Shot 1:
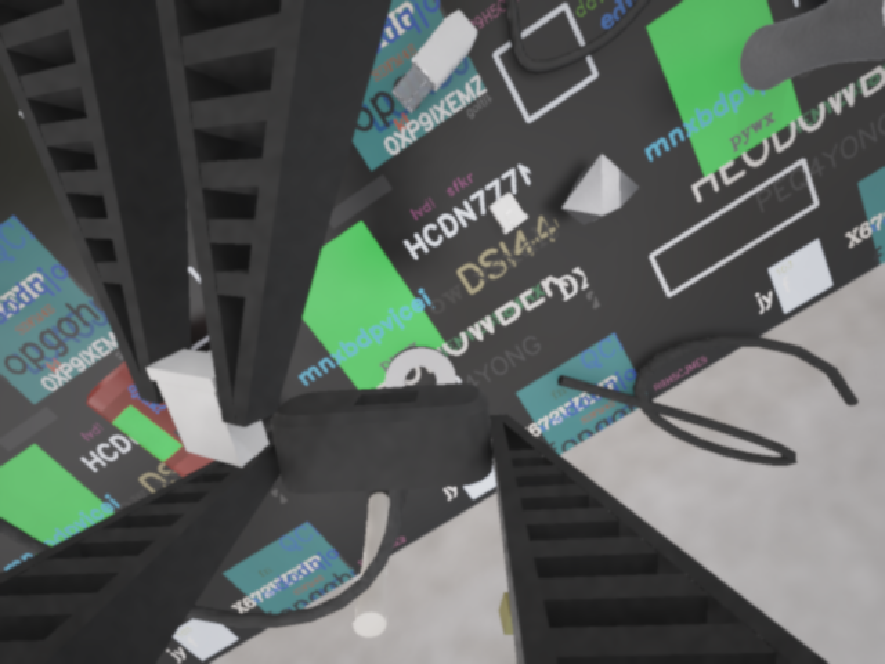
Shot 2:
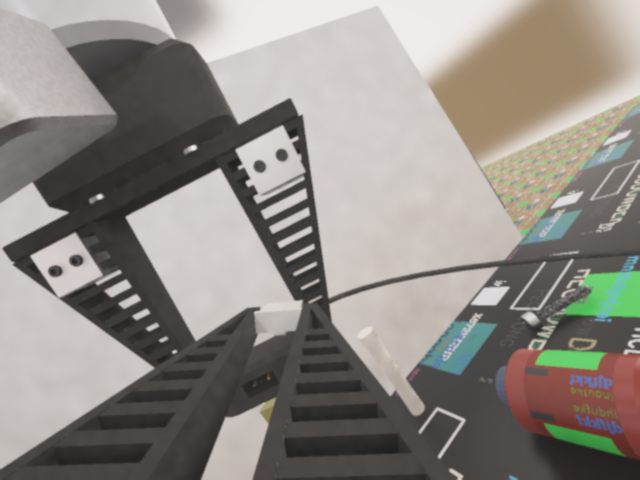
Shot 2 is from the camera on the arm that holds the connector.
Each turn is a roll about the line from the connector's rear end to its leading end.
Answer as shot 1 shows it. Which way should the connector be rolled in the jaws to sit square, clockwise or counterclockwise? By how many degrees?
0°

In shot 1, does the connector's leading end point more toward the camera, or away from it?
away

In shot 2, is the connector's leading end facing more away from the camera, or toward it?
away
